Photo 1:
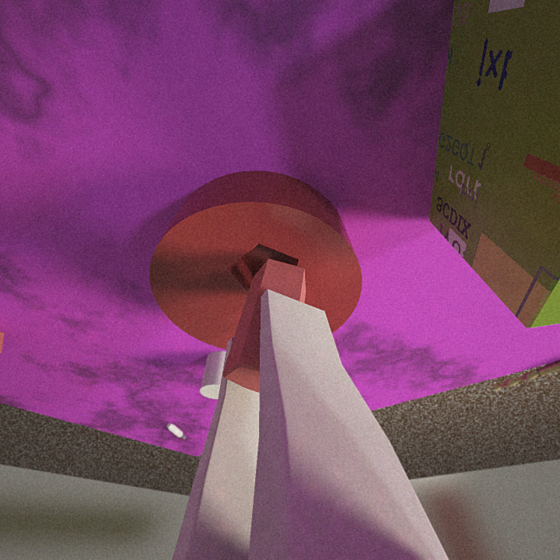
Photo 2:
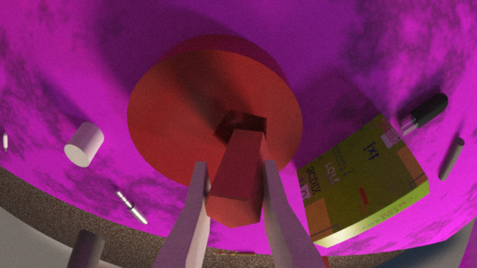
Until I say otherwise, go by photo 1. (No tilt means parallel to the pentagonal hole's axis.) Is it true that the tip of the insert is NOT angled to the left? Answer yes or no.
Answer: yes
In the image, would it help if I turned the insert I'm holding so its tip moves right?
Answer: No
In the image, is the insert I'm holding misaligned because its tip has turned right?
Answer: Yes
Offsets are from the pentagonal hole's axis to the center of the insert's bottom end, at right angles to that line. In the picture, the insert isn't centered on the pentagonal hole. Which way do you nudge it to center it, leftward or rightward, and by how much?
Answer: Leftward, 6.7 mm
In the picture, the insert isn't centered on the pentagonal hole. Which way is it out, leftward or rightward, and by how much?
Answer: Rightward, 6.7 mm
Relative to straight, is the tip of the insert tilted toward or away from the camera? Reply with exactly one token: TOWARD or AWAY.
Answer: TOWARD
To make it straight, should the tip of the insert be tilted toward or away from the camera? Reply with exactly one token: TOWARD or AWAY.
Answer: AWAY
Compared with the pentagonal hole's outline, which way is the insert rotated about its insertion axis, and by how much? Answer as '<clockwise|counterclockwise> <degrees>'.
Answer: counterclockwise 15
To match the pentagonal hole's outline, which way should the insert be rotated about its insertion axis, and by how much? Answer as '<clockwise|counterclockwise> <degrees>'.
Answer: clockwise 15
